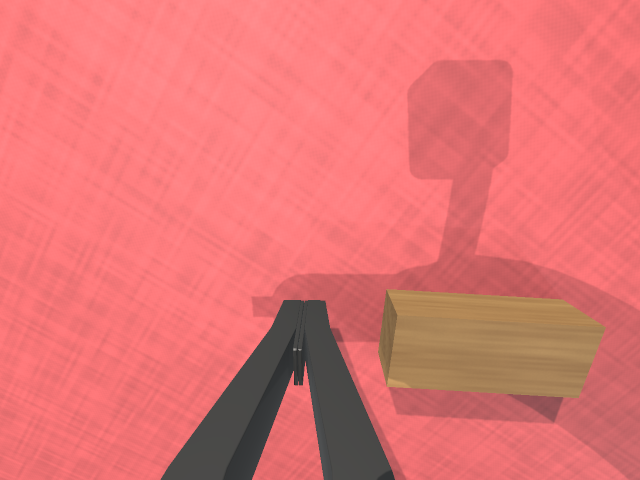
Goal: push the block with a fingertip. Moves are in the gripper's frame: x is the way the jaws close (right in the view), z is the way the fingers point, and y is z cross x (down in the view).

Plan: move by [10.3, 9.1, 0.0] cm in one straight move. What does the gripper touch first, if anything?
The block
